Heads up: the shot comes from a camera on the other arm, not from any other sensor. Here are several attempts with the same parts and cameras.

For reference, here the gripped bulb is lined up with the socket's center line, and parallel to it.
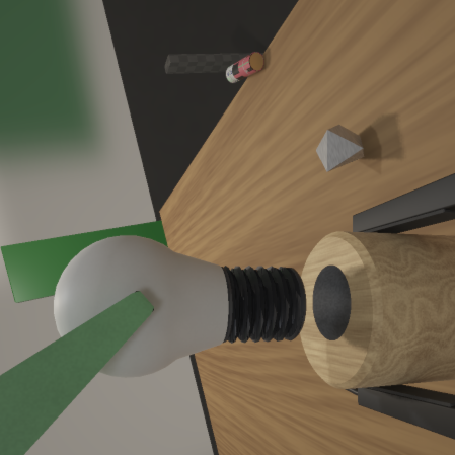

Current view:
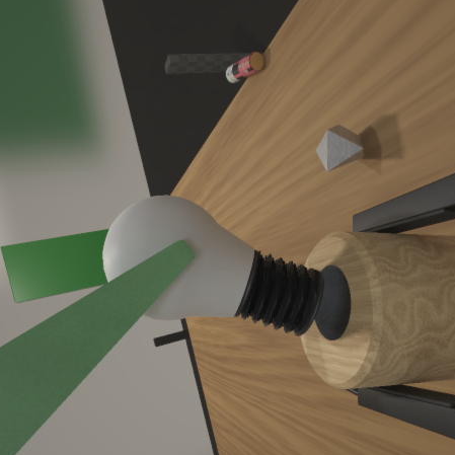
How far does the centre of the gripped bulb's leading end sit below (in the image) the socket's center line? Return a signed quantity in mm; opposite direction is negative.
0

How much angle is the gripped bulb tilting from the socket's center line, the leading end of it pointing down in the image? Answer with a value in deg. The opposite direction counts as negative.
18

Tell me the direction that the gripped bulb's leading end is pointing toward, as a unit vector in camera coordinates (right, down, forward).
[0.95, 0.29, 0.11]

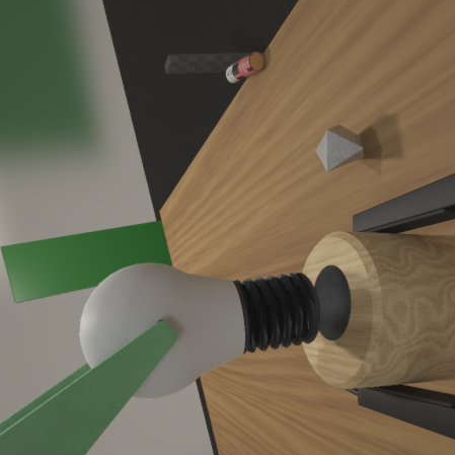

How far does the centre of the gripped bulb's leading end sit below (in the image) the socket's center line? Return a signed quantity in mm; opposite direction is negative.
1

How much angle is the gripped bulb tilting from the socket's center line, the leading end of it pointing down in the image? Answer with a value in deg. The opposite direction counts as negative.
-7

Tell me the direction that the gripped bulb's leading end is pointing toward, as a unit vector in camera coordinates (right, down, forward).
[0.97, -0.14, 0.22]

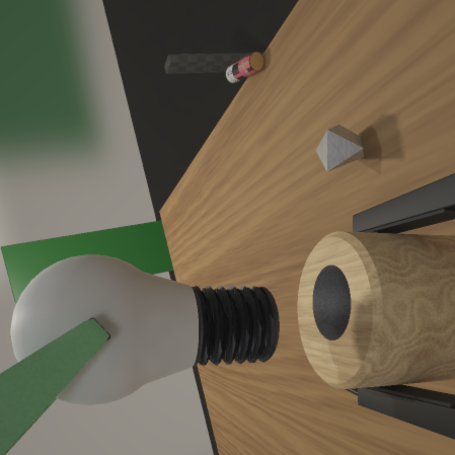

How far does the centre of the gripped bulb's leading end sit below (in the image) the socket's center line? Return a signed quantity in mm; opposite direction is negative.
7

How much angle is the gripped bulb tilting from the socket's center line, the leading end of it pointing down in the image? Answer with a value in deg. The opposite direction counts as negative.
0

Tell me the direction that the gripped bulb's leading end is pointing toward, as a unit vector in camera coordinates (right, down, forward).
[0.94, -0.01, 0.33]

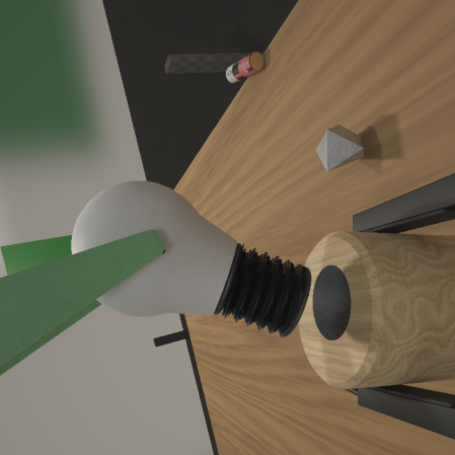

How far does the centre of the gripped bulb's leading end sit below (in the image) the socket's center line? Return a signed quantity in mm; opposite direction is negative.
0

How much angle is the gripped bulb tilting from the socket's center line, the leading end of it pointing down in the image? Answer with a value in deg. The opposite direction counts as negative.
19

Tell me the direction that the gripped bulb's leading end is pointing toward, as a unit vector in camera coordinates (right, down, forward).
[0.94, 0.31, 0.11]

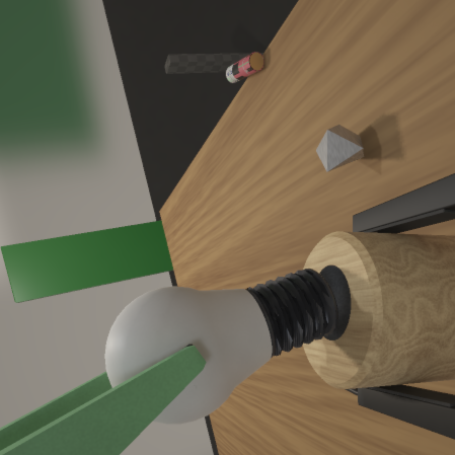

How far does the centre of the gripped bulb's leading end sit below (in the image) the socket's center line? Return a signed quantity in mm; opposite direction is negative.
-1

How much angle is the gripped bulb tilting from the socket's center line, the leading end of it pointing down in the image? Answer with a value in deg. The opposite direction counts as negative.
-17

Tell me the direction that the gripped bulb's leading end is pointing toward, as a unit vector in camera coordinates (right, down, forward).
[0.91, -0.32, 0.28]
